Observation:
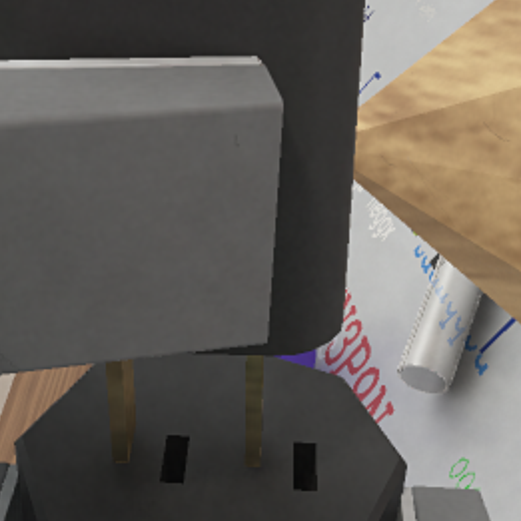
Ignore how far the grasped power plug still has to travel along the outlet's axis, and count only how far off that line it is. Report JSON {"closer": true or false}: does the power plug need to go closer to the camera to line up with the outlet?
{"closer": true}

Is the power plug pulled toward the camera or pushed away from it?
pushed

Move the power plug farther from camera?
No

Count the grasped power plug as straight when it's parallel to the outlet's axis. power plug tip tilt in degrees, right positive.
2

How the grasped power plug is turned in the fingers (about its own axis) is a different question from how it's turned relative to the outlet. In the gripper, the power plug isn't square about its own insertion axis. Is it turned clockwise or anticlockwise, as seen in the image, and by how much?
clockwise, 12°

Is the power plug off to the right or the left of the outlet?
It's off to the left.

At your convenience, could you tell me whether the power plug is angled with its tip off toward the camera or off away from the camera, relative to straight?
Toward
